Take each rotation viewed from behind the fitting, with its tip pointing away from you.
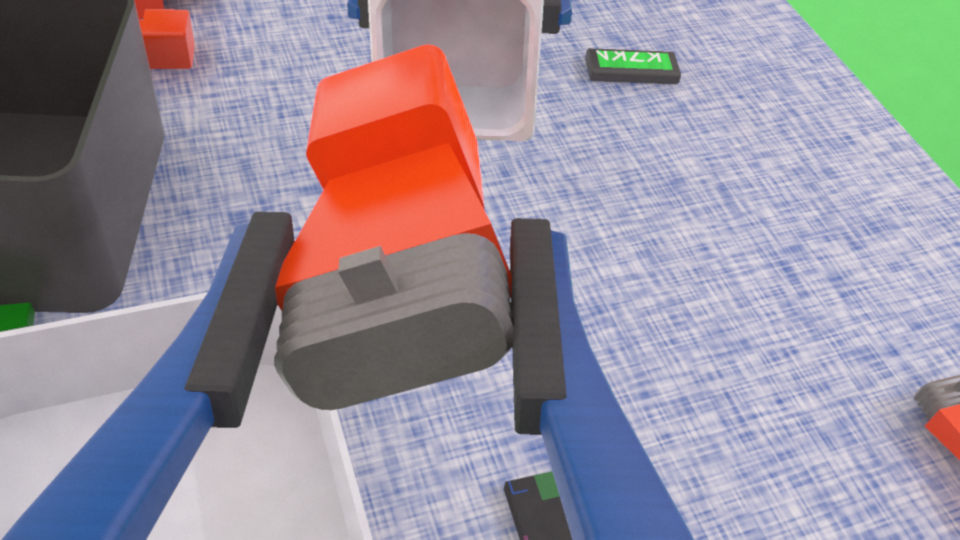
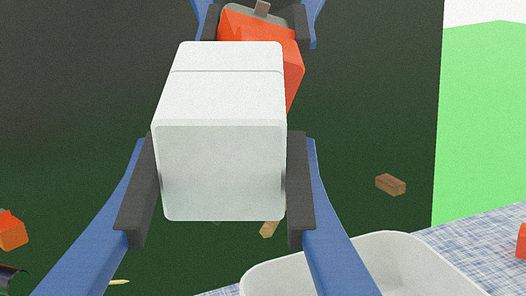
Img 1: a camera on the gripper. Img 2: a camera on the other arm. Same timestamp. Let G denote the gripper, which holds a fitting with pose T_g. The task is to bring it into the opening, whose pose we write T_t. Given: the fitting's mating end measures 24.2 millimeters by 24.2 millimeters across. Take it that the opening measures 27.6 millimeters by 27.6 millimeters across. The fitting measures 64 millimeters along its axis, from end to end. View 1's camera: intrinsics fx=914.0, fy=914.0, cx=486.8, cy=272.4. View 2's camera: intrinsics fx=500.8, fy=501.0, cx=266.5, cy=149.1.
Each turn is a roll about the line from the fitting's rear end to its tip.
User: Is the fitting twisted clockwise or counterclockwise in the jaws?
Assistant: Counterclockwise
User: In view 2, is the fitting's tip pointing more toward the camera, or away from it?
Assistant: Toward
